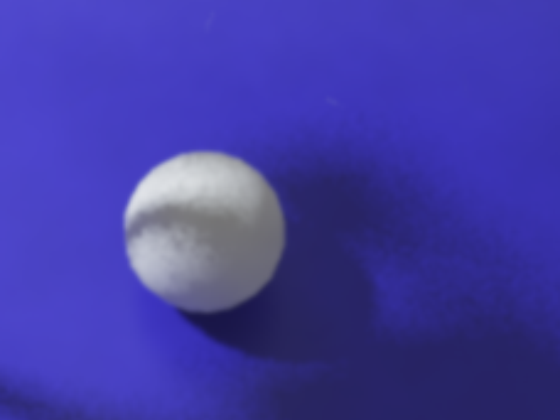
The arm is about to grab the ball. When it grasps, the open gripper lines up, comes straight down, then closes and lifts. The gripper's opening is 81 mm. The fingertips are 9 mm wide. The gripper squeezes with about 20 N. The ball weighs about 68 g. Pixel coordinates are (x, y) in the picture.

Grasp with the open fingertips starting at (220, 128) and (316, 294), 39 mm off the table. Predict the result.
It slips out as the fingers close.
